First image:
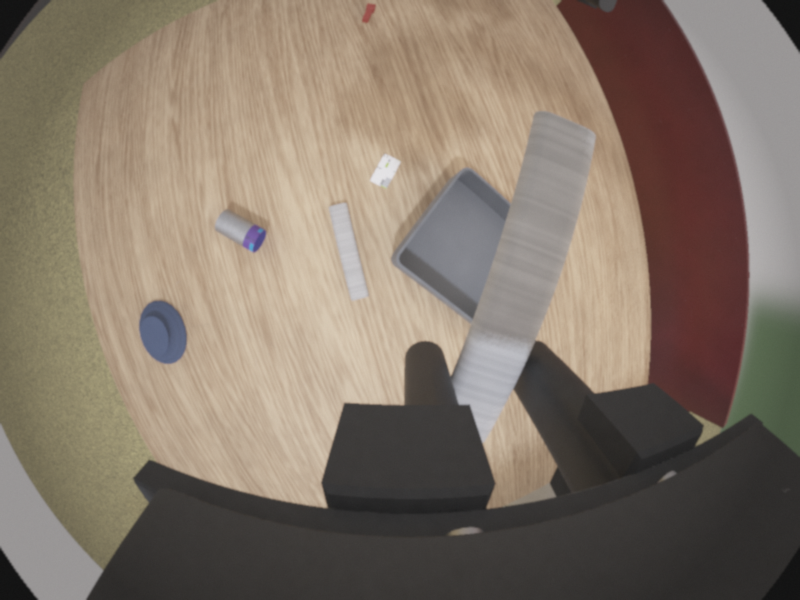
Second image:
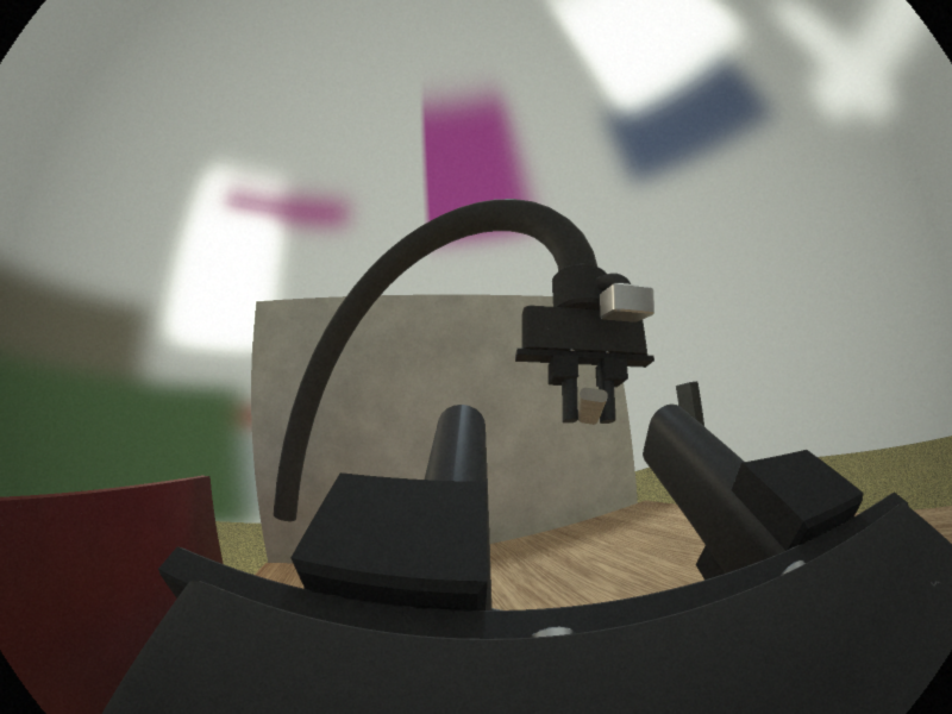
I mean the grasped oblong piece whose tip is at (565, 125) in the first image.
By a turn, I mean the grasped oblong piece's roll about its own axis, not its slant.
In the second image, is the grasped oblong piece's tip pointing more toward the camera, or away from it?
Toward
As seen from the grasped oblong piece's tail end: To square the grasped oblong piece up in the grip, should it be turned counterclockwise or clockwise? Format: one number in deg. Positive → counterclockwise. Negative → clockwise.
-10.7
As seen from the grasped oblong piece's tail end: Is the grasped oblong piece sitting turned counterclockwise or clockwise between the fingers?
Counterclockwise
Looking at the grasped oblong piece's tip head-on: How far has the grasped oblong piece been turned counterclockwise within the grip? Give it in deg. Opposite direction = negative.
-10.7
